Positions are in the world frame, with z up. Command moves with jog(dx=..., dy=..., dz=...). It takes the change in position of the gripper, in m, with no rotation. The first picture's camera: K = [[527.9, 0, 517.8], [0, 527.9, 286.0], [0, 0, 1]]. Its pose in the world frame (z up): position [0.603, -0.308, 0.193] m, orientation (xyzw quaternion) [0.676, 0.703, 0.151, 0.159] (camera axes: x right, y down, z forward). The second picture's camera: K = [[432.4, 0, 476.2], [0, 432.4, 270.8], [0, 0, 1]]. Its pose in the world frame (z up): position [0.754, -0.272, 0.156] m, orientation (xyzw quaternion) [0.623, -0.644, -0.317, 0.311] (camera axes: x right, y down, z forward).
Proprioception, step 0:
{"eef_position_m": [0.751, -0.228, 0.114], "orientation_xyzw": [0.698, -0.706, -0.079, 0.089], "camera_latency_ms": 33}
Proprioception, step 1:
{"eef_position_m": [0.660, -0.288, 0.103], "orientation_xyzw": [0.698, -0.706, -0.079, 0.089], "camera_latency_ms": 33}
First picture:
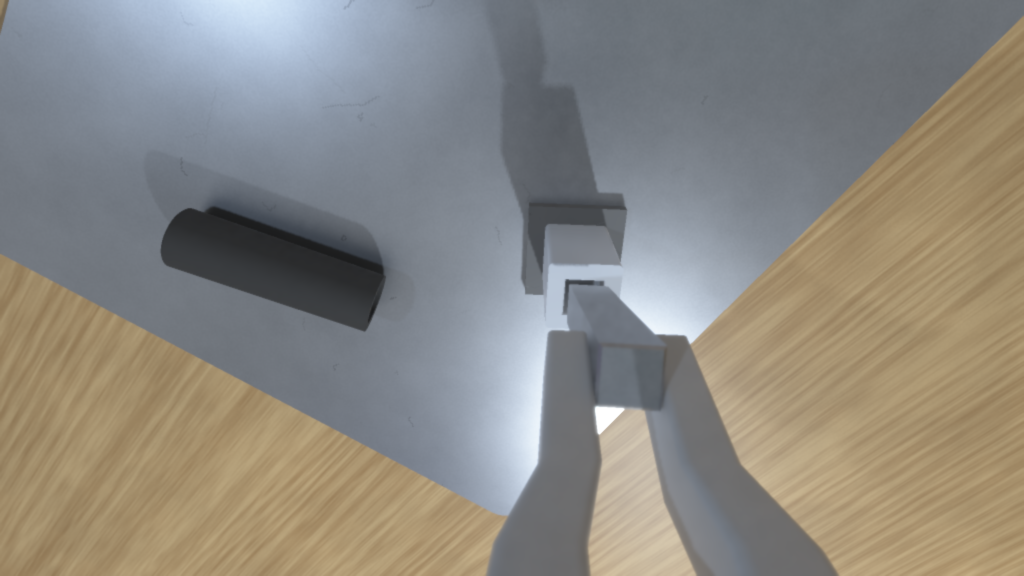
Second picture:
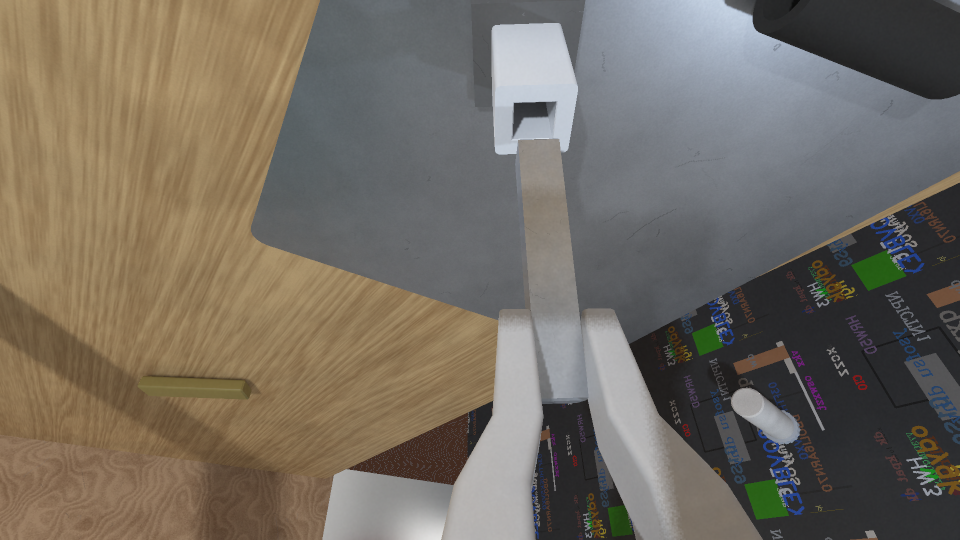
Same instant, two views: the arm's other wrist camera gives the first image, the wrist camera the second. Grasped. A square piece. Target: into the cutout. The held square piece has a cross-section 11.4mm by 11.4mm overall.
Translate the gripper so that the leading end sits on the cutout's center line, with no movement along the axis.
jog(dx=0.003, dy=0.000, dz=0.000)
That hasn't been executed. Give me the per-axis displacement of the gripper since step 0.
[-0.091, -0.060, -0.011]
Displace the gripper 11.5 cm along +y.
jog(dx=0.000, dy=0.115, dz=0.000)
